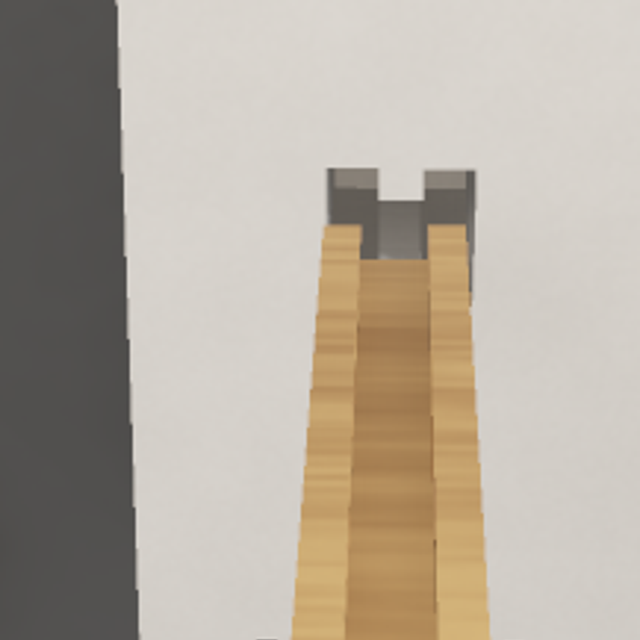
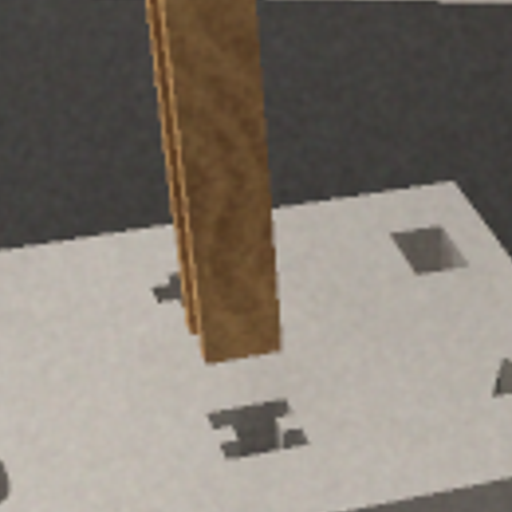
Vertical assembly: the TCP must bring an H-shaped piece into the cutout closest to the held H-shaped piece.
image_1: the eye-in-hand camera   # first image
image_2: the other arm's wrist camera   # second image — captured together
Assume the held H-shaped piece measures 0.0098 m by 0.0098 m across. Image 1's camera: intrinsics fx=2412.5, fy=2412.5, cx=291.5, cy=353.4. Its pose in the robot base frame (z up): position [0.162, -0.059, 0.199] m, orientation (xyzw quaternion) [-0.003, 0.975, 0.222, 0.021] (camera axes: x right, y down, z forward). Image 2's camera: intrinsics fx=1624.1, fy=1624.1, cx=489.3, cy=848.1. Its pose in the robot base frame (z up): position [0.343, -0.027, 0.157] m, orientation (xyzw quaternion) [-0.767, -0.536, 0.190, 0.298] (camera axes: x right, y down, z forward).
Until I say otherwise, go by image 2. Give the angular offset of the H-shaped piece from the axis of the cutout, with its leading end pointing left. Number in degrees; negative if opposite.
0
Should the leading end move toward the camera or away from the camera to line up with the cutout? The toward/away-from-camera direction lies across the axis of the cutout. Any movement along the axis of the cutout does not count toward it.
away
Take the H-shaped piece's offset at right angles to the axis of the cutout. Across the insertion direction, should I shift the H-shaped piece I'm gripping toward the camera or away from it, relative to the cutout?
I should shift it away from the camera.
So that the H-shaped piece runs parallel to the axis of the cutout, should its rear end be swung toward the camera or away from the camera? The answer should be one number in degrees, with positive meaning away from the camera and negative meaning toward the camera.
0
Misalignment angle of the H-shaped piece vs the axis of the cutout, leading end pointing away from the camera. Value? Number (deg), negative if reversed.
0
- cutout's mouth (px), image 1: (400, 238)
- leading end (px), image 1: (393, 290)
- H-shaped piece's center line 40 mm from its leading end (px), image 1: (391, 588)
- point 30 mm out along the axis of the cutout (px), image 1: (399, 419)
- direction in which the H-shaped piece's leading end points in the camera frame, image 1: [0.04, -0.43, 0.90]
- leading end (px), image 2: (233, 337)
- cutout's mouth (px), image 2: (257, 428)
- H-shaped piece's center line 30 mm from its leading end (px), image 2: (209, 97)
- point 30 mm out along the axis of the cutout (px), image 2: (237, 213)
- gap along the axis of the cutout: 14 mm
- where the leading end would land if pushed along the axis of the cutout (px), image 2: (243, 433)
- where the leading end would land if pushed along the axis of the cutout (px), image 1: (394, 213)
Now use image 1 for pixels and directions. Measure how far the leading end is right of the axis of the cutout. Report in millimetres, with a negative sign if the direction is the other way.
0
